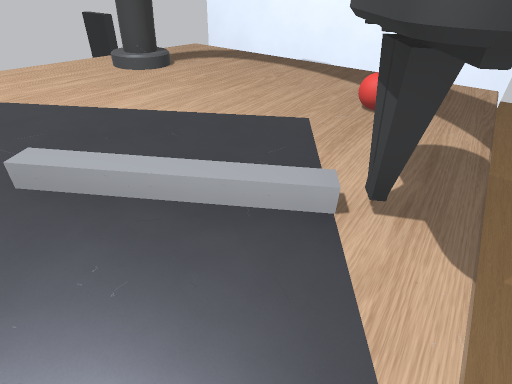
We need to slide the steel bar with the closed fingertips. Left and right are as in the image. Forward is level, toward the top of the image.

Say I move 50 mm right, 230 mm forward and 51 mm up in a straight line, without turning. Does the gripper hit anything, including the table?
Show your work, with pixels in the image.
Path of the gripper's tip: (375, 194) to (364, 43)
Height above the table: 10 mm to 61 mm
Nothing is in the way.
Answer: No.
